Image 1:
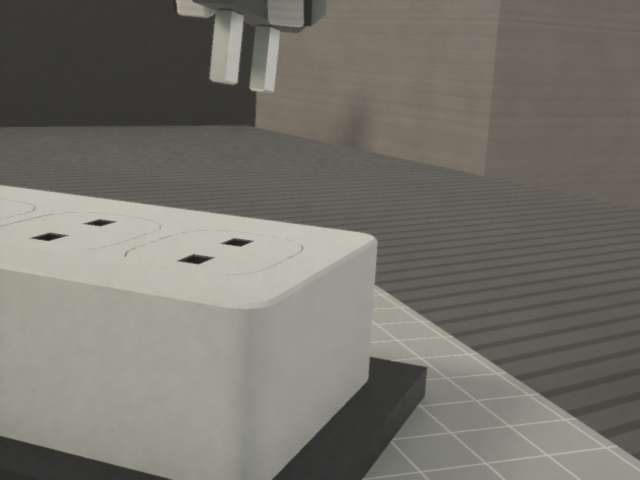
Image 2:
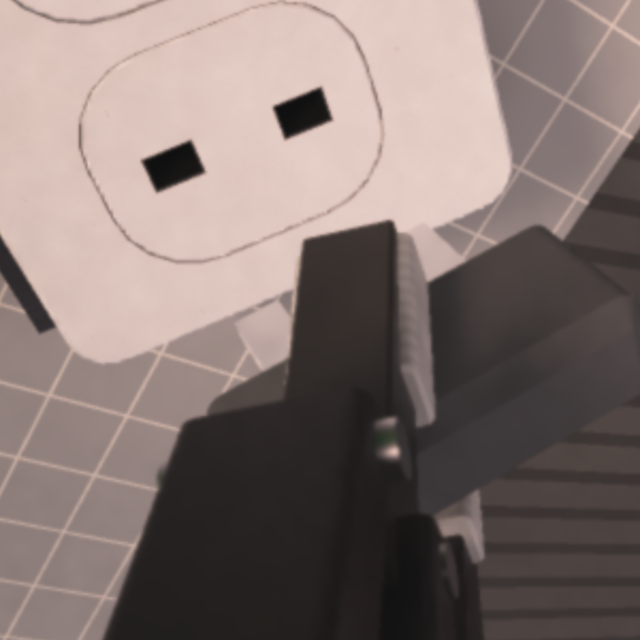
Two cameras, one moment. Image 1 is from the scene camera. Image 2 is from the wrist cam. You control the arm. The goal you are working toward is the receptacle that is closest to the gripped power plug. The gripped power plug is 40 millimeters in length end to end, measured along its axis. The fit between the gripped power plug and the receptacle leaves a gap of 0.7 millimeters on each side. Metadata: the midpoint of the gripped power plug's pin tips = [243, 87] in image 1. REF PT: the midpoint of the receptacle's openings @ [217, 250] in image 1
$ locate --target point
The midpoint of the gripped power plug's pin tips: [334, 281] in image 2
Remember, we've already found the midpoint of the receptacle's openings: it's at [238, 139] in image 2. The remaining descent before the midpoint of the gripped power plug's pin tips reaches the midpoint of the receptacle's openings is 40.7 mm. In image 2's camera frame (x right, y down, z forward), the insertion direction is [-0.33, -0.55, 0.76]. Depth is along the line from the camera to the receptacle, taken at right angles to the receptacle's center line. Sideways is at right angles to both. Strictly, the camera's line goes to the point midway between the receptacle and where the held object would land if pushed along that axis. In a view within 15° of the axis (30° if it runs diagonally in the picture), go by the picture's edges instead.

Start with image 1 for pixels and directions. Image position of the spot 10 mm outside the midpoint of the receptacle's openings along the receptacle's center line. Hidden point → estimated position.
[218, 211]

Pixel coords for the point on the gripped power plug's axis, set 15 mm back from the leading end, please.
[249, 24]

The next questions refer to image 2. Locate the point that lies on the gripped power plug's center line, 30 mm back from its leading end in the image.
[438, 404]

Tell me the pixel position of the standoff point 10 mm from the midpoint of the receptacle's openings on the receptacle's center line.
[252, 166]

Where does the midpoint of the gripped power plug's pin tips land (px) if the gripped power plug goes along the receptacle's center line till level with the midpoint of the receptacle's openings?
[265, 155]

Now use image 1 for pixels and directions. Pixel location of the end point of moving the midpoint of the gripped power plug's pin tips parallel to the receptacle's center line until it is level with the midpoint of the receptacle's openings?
[237, 250]

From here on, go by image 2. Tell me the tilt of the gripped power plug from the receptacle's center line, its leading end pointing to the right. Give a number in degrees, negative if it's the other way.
-7

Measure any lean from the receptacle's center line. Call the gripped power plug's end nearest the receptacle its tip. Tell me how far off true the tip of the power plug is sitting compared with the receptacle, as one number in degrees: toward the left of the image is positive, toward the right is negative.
7°

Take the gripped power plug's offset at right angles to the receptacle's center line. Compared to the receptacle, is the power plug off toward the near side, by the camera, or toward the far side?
Toward the far side, 4 mm.

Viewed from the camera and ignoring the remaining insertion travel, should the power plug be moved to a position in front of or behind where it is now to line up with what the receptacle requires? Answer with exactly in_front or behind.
in_front
